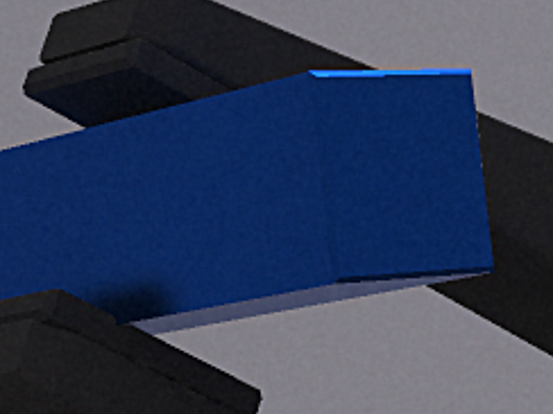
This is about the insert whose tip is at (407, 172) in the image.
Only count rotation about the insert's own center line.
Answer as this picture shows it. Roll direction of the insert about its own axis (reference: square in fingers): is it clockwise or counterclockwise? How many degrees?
27° counterclockwise
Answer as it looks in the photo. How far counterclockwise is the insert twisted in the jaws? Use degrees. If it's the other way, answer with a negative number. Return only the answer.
27
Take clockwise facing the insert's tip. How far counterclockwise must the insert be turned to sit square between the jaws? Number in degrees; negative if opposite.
-27
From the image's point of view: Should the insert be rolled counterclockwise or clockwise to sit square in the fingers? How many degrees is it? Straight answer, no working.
27° clockwise
